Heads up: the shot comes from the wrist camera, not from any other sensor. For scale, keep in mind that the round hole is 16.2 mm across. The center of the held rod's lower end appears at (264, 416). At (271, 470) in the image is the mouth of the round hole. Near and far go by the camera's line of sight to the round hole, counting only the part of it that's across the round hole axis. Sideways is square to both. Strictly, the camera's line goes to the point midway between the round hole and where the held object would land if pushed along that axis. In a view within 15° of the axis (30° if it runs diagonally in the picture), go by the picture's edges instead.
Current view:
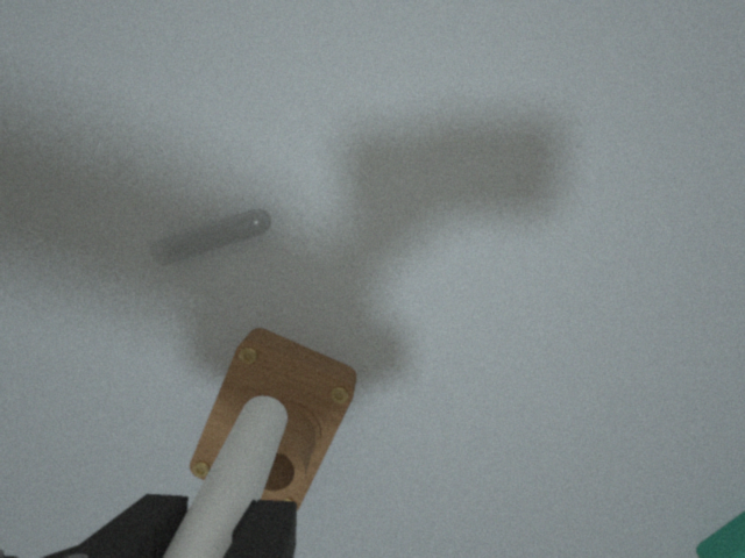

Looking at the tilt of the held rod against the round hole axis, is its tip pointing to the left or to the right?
Left

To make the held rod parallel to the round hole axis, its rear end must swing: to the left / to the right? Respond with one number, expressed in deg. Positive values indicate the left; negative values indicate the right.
2

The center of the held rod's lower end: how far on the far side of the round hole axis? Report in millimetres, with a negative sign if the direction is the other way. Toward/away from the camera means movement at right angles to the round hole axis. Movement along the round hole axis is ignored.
-21

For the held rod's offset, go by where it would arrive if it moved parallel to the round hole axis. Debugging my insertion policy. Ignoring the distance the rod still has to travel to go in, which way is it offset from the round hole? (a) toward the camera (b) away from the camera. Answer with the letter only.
a

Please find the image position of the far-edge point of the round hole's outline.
(263, 488)

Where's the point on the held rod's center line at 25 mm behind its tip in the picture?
(244, 463)

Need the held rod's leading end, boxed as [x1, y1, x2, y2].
[241, 396, 287, 437]

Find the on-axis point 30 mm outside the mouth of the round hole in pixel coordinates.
(245, 534)

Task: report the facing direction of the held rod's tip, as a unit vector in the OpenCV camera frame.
[0.01, -0.25, 0.97]

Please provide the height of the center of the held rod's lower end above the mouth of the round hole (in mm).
5

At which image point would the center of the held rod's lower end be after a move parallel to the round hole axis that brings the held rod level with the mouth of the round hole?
(268, 409)
